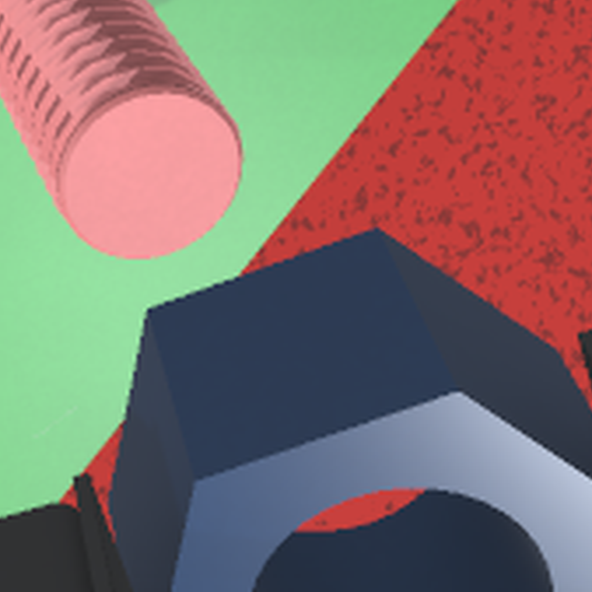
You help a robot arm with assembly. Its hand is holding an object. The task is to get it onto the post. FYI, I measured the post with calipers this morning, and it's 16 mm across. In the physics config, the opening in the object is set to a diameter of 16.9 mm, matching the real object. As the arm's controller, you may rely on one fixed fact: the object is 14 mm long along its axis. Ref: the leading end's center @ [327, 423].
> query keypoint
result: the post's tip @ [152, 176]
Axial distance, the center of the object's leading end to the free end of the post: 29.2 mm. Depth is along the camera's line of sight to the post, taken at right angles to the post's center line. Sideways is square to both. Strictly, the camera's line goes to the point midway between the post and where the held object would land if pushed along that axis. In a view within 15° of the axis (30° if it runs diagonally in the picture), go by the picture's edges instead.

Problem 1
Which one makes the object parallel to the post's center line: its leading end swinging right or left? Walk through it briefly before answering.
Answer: Leading end at [327, 423]
10 mm back along its center line: [378, 557]
If it were straight, that would be at [405, 547]
The difference has a component of 27.6 px left
At about 17.48 px/mm, that's 27.6 / 17.48 = 1.6 mm
Its tail end leans asin(1.6 / 10) = 9° that way, so its leading end points right
Final answer: Left

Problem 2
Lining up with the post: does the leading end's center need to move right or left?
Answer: Left
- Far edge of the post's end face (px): [193, 241]
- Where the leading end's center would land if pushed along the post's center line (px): [160, 160]
